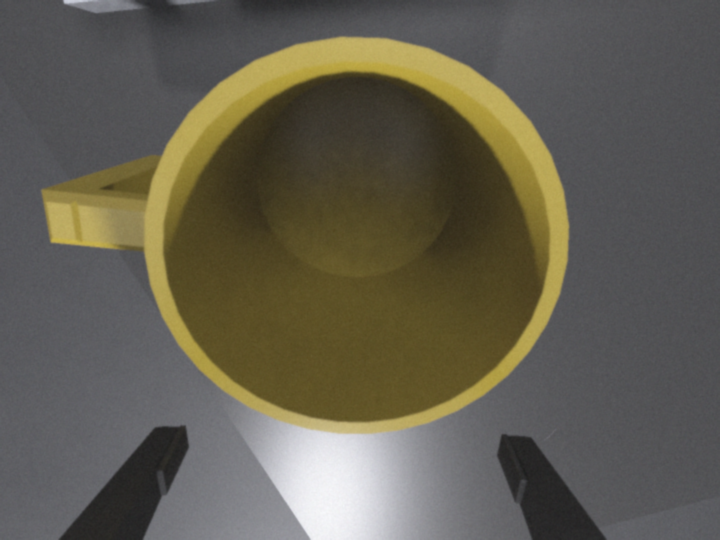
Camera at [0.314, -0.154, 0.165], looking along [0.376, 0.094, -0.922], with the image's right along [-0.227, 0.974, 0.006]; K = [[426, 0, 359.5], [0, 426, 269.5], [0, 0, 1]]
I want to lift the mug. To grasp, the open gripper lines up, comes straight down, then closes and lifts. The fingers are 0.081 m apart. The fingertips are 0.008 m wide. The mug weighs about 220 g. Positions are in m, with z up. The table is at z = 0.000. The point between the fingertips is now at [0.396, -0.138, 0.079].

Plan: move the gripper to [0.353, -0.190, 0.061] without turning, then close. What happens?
It's held firmly, and lifts cleanly.
